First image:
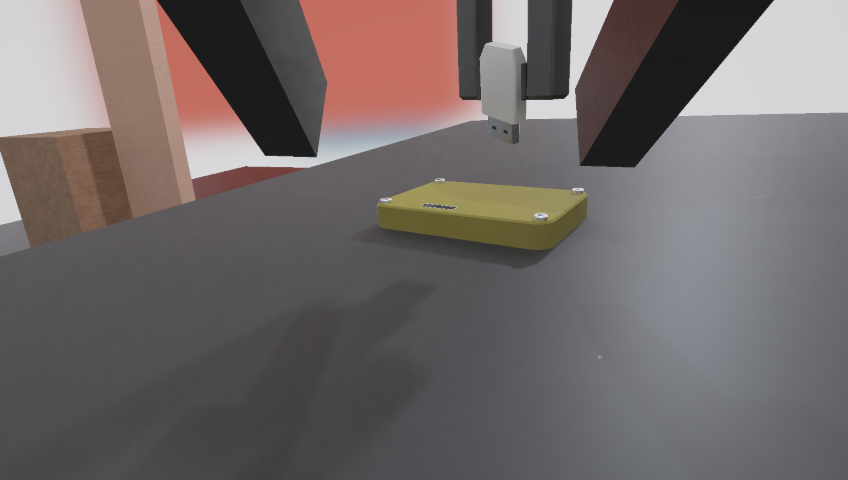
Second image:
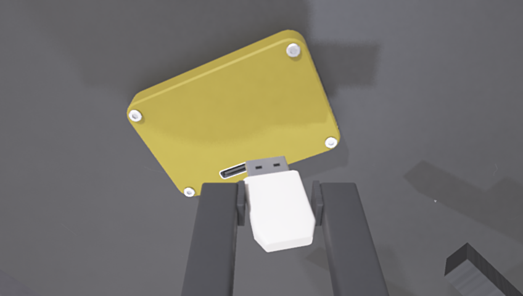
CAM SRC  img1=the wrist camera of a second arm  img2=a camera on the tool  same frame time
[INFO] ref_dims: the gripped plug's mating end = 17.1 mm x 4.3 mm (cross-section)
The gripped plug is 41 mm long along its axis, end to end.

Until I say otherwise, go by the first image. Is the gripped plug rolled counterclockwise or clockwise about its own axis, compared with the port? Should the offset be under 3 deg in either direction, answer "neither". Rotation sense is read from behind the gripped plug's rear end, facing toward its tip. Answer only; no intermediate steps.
clockwise
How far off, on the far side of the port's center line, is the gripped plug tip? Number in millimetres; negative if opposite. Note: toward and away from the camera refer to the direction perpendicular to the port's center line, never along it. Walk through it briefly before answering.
The first image: tip at [503, 138], port at [438, 206]
The second image: tip at [265, 161], port at [236, 170]
Let g be the gap along the axis, d the offset away from the first image's camera, and s the offset to the right in the first image
s ≈ 30.6 mm
In the first image it looks 29.6 mm out along the axis: 0.97 g + 0.24 d - 0.02 s = 29.6
In the second image it looks 11.7 mm across the axis (right is positive): -0.84 d + 0.54 s = 11.7
Solving: g = 29.7 mm, d = 5.7 mm
=> 5.7
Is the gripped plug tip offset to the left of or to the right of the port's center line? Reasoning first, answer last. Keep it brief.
Tip at [503, 138], port at [438, 206]
Gap along the axis ≈ 29.6 mm
Pushed straight in, it lands at [503, 201]
Its miss has a component of 65.3 px right
Scale that way ≈ 2.13 px/mm
Offset = 65.3 / 2.13 = 30.7 mm
=> right
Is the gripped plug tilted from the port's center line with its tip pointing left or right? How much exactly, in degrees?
right, 2 deg
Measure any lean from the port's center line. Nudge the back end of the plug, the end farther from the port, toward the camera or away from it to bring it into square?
Away from it
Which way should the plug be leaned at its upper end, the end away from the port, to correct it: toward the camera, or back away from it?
Back away from it
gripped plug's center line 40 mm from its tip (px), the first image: [502, 46]
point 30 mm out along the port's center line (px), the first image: [435, 141]
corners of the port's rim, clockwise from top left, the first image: [419, 206], [425, 203], [457, 207], [452, 209]
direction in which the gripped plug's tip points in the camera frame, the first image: [0.10, 0.83, 0.55]
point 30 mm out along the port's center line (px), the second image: [233, 210]
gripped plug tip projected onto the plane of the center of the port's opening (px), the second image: [264, 124]
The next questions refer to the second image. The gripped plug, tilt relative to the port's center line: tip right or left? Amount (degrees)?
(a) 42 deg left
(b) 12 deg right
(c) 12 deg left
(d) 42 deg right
c
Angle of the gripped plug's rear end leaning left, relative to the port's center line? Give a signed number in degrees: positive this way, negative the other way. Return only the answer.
-12
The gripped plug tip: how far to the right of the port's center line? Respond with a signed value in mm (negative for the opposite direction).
13.1
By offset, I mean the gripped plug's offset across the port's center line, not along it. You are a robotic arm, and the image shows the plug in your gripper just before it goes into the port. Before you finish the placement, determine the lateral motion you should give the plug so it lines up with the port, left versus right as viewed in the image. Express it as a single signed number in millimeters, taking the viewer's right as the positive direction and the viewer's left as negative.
-13.1 mm
